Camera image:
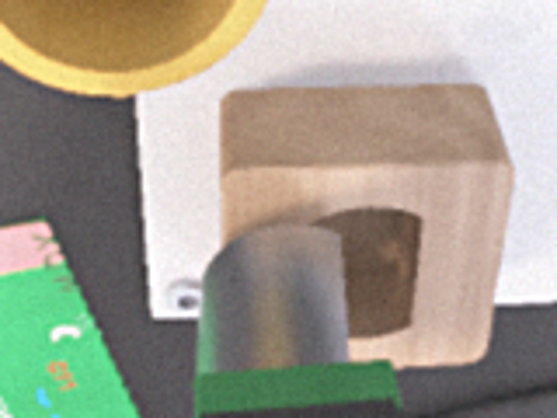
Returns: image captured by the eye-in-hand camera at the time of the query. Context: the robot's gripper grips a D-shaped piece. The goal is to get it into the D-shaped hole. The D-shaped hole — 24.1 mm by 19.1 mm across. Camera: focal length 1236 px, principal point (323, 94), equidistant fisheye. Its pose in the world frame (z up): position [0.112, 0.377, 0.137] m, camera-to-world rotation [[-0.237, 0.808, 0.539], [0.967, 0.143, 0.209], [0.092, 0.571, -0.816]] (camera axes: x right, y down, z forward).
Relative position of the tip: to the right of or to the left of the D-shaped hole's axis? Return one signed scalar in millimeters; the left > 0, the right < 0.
9.7

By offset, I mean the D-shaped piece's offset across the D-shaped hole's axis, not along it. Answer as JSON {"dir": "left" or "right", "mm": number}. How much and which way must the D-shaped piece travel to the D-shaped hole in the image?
{"dir": "right", "mm": 9.7}

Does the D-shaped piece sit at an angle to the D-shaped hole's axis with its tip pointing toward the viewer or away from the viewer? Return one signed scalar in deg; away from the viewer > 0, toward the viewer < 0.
0

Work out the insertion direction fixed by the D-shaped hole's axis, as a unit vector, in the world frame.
[0.00, 0.00, -1.00]

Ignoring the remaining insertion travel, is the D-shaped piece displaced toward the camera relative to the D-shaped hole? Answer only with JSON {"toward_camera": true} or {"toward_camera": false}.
{"toward_camera": true}

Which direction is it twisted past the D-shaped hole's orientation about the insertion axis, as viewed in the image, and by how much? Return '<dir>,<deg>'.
counterclockwise,4

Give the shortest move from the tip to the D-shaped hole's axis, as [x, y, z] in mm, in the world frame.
[-2.0, 9.6, 0.0]

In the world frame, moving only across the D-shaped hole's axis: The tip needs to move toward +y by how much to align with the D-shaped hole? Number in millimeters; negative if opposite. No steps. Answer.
9.6
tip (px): (290, 292)
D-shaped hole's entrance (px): (364, 276)
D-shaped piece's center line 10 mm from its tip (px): (292, 349)
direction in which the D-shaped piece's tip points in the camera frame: [-0.04, -0.57, 0.82]
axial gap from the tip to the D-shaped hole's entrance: 2.6 mm
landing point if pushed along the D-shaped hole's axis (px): (289, 279)
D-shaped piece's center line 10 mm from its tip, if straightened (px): (296, 349)
